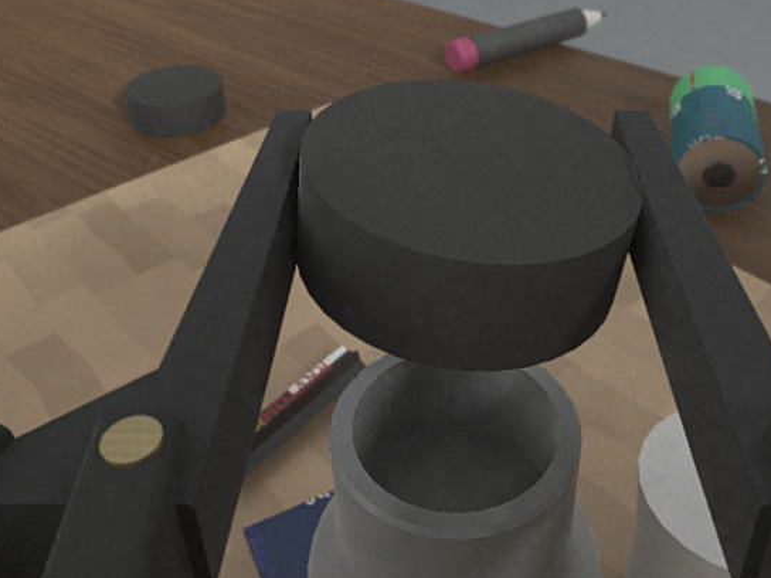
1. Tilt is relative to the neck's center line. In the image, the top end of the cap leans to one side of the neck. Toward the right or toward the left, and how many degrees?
Toward the right, 7°
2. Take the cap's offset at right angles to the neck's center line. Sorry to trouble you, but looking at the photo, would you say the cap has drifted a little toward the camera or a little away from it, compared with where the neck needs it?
away
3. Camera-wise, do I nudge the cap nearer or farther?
nearer
